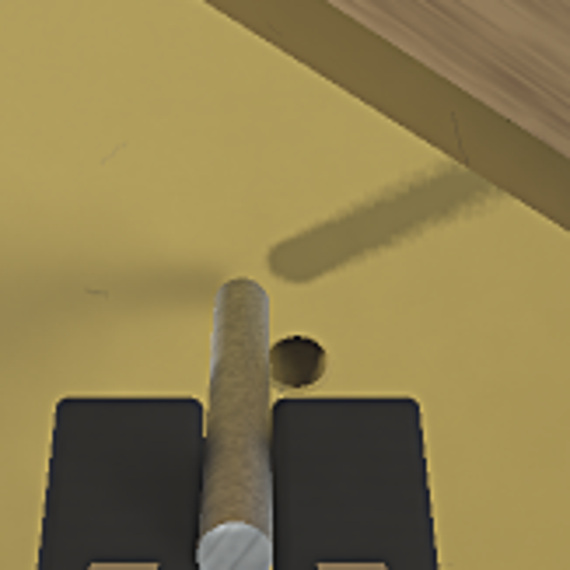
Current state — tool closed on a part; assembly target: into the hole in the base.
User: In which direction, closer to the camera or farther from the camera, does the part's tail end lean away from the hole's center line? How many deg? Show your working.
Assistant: If it were straight, the part would be seen about 31° from end-on
It's seen about 21° from end-on
Its tail end leans 31 - 21 = 10° closer to the camera, so its leading end points farther from the camera
Answer: closer, 10°

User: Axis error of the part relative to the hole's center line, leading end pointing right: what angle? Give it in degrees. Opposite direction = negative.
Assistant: 0

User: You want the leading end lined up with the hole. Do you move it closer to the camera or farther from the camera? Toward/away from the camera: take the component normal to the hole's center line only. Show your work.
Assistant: Leading end at [241, 303], hole at [297, 365]
Gap along the axis ≈ 3.9 mm
Pushed straight in, it lands at [242, 278]
Its miss has a component of 87.6 px closer to the camera
Scale that way ≈ 10.26 px/mm
Offset = 87.6 / 10.26 = 8.5 mm
Answer: farther

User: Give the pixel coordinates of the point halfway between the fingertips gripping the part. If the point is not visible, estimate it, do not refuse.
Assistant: [237, 434]

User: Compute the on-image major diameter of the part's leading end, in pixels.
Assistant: 55 px

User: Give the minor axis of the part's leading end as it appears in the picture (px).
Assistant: 51 px

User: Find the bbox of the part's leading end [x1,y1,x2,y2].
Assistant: [214, 278, 269, 329]

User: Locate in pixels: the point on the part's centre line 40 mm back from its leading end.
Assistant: [235, 552]

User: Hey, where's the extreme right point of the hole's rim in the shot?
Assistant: [327, 364]

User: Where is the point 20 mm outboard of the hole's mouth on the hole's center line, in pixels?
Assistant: [303, 512]

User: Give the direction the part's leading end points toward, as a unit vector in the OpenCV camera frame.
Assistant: [0.01, -0.41, 0.91]

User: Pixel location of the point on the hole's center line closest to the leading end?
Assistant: [298, 391]
